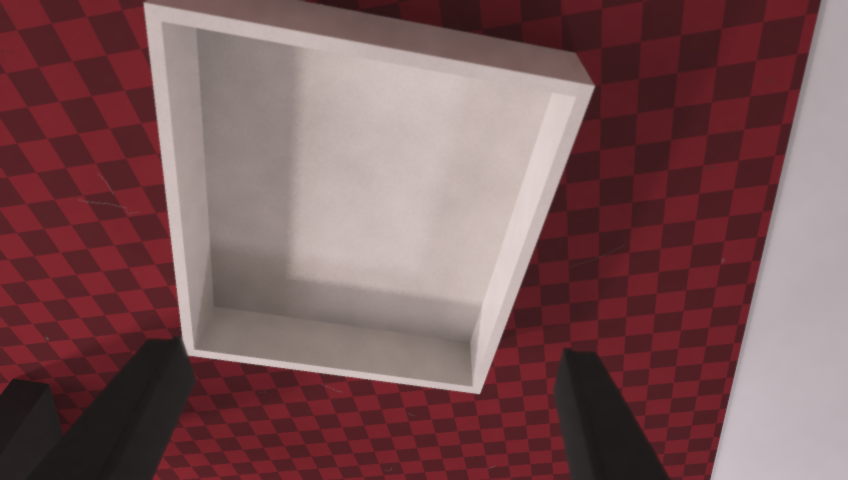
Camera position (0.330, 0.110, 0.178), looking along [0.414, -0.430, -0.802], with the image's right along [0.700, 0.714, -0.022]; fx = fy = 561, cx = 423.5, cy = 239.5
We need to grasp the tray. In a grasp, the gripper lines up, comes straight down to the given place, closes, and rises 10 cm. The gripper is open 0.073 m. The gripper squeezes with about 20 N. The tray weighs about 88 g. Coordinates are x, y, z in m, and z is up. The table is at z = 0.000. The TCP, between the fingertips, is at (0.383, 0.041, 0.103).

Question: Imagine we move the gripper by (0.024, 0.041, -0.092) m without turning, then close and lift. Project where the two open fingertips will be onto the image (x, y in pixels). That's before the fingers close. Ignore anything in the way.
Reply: (427, 113) and (659, 119)

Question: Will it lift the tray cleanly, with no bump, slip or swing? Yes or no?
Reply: Yes

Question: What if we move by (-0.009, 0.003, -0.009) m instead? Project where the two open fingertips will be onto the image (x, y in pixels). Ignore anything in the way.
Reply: (177, 295) and (537, 305)

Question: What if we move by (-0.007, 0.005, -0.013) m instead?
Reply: (195, 281) and (547, 291)

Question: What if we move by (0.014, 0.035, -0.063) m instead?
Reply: (387, 145) and (656, 153)

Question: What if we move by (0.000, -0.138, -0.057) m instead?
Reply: (50, 410) and (239, 416)
